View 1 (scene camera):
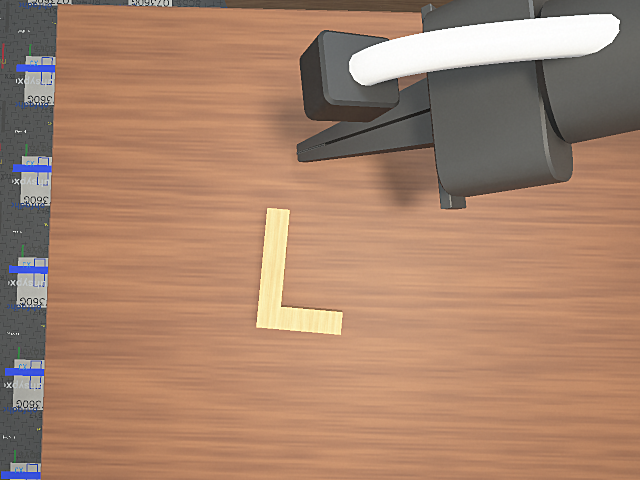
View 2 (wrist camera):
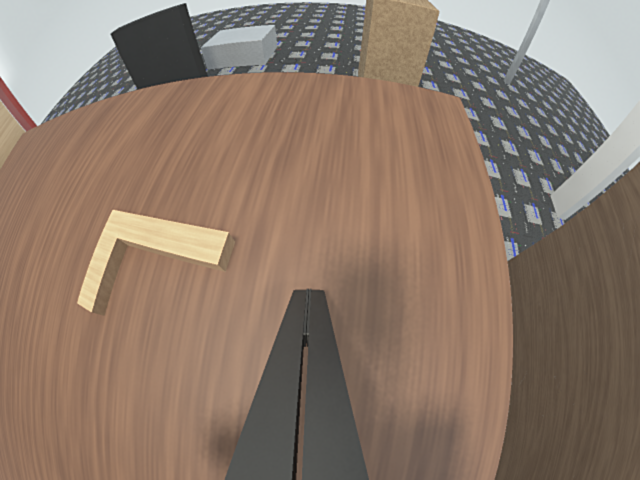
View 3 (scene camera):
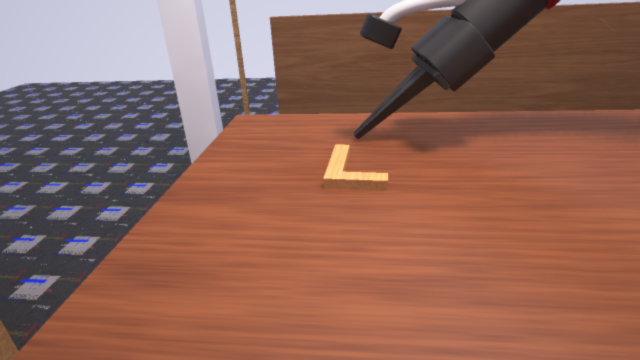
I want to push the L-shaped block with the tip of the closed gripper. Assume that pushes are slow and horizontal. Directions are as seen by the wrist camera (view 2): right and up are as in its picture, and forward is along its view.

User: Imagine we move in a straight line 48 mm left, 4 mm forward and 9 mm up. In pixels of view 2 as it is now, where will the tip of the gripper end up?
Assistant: (203, 268)

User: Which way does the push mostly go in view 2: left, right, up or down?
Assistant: left

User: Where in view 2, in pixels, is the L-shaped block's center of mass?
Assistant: (137, 250)

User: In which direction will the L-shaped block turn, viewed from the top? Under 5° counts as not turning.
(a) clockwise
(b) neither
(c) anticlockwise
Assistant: b

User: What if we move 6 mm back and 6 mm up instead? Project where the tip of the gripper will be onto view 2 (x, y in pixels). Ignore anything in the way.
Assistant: (308, 282)
